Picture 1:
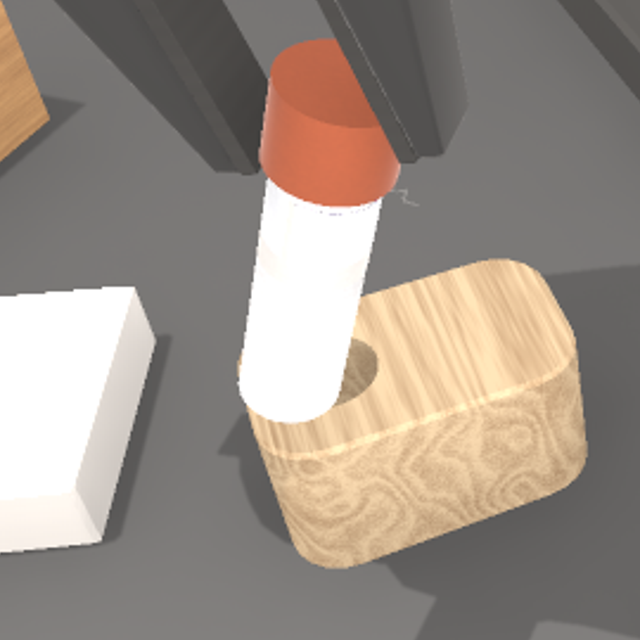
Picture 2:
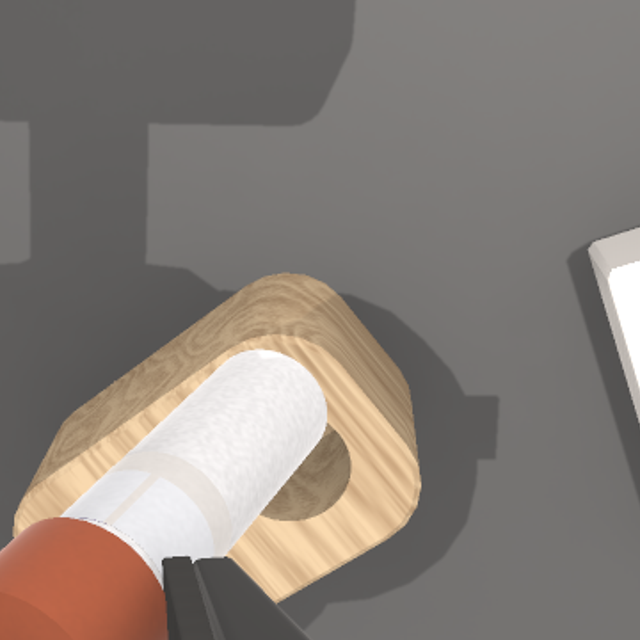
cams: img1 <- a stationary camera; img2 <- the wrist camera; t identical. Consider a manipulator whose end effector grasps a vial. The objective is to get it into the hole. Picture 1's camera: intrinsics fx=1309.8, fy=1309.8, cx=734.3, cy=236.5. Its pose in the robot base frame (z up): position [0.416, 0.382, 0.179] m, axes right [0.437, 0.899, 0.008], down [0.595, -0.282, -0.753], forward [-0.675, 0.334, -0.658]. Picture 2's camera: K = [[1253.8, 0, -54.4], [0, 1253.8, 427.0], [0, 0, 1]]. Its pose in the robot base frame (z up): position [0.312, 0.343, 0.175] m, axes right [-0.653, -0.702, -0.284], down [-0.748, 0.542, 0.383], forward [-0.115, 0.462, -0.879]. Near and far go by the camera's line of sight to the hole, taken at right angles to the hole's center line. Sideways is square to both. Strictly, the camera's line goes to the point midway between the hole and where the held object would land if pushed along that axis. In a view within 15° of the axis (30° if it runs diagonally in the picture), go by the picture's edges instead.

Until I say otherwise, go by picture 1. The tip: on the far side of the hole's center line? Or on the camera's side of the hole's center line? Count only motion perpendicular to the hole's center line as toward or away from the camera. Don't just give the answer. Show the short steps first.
Picture 1: tip at (289,388), hole at (328,371)
Picture 2: tip at (270,402), hole at (286,466)
Let g be the gap along the axis, d the offset away from picture 1's camera, and s the offset to the right in picture 1
s ≈ -6.1 mm
In picture 1 it looks -0.8 mm out along the axis: 0.71 g + 0.7 d + 0.01 s = -0.8
In picture 2 it looks -2.5 mm across the axis (right is positive): 0.66 d - 0.75 s = -2.5
Solving: g = 9.5 mm, d = -10.7 mm
Answer: Camera's side
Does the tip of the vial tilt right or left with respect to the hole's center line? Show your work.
Tip at (289,388)
50 mm back along its center line: (337,123)
If it were straight, that would be at (198,105)
The difference has a component of 127.1 px right
At about 8.74 px/mm, that's 127.1 / 8.74 = 14.5 mm
Its rear end leans asin(14.5 / 50) = 17° that way, so its tip points left
Answer: Left
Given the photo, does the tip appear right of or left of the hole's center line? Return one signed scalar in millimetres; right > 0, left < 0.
-6.1
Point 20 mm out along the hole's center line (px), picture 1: (301,277)
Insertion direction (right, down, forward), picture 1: [-0.01, 0.75, 0.66]
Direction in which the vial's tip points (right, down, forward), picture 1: [-0.33, 0.71, 0.62]
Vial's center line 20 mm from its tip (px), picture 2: (197,480)
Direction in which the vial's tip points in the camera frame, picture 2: [0.56, -0.42, 0.72]
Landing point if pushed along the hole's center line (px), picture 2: (275,374)
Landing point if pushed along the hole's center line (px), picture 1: (302,431)
